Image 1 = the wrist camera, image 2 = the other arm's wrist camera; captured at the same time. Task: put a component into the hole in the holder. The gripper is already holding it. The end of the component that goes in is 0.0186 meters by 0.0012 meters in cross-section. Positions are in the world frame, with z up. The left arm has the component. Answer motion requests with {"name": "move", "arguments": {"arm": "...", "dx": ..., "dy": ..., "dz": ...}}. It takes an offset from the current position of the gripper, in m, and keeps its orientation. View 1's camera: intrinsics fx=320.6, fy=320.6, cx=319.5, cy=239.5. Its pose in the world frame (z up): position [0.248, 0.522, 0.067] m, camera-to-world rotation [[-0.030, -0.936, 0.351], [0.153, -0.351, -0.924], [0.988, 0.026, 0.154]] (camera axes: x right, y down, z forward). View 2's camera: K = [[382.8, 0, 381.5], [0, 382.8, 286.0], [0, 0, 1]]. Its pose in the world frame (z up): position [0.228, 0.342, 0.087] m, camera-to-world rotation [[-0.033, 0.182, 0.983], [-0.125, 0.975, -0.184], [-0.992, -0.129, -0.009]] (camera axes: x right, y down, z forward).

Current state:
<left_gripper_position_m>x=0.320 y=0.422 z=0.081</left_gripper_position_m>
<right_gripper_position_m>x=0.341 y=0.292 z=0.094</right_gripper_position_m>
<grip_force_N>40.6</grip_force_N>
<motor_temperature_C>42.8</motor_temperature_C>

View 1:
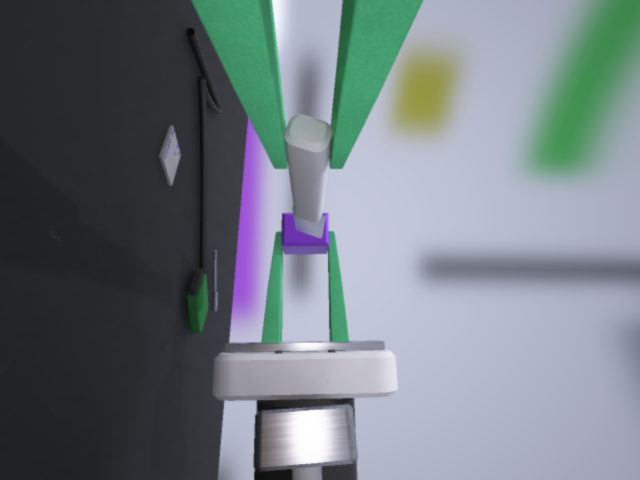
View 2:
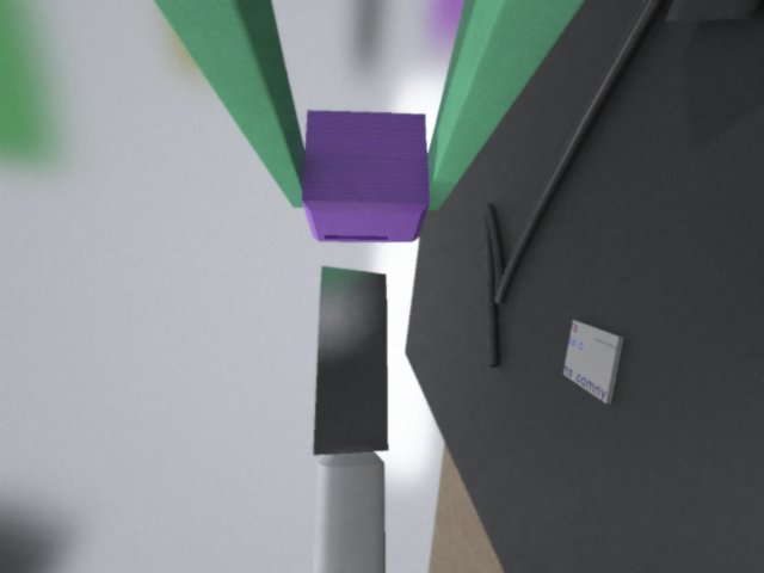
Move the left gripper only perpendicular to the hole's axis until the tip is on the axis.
{"name": "move", "arguments": {"arm": "left", "dx": 0.016, "dy": 0.002, "dz": 0.000}}
